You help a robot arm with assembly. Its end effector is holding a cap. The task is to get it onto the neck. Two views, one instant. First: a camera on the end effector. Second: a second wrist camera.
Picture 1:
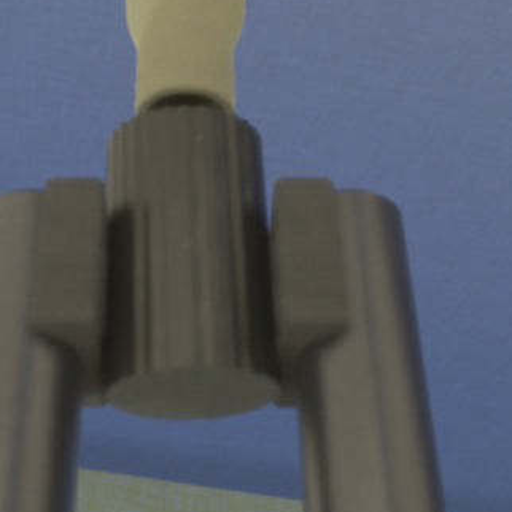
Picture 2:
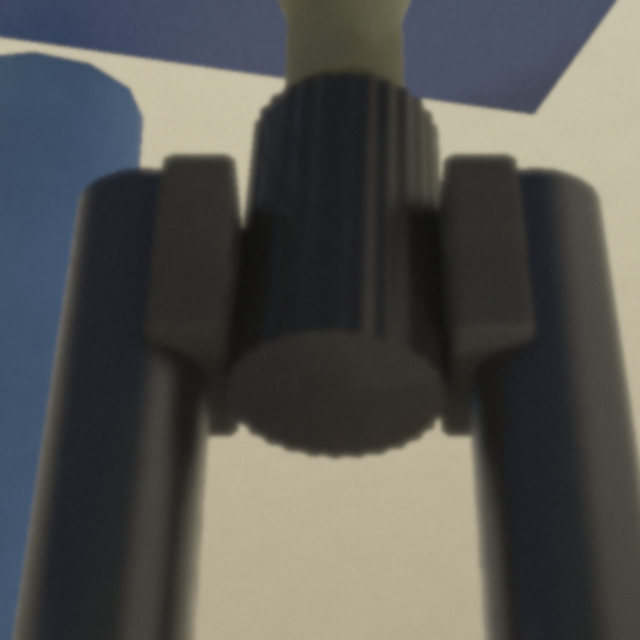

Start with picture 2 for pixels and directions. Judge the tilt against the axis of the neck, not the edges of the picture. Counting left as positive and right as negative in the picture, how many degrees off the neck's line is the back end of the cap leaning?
2°
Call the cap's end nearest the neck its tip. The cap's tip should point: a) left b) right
a
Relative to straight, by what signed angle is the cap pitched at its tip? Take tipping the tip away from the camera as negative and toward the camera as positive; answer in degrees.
-8°
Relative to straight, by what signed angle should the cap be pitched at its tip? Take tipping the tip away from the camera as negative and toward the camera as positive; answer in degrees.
+8°
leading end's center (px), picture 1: (184,146)
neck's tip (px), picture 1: (185,119)
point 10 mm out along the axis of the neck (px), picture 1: (185,185)
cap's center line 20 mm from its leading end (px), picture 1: (189,304)
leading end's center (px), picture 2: (345,140)
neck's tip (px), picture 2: (344,104)
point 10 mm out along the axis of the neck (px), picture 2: (344,185)
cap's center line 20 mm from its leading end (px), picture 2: (339,300)
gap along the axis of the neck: 4.4 mm
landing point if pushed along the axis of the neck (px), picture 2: (345,105)
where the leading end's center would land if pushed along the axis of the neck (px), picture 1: (184,118)
